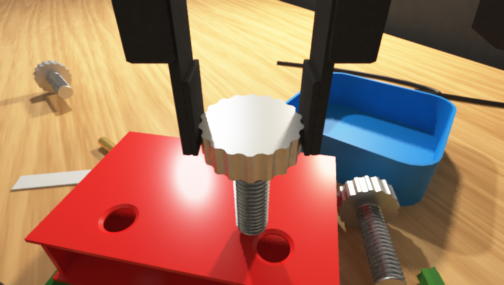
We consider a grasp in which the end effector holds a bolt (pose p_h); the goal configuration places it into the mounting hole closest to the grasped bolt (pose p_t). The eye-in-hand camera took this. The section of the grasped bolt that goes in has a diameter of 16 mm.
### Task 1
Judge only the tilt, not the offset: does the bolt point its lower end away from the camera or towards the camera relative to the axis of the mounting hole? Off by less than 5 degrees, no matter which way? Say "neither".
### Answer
neither
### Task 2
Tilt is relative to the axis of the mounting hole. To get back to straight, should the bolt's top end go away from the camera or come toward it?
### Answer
Away
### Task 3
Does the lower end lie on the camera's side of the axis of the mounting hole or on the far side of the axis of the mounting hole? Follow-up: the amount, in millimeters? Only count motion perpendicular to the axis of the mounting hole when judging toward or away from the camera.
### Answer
far side, 9.9 mm
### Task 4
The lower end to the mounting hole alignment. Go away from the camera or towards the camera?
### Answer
towards
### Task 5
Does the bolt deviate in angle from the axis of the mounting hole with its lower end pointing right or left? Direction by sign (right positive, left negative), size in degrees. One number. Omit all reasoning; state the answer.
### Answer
0
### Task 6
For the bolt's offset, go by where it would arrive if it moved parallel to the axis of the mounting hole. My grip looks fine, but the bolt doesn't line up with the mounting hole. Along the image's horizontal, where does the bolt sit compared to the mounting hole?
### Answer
To the left of it.
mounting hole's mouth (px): (273, 245)
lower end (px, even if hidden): (251, 222)
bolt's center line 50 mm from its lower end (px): (251, 147)
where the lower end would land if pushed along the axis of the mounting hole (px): (251, 227)
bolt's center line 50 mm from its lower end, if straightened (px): (252, 142)
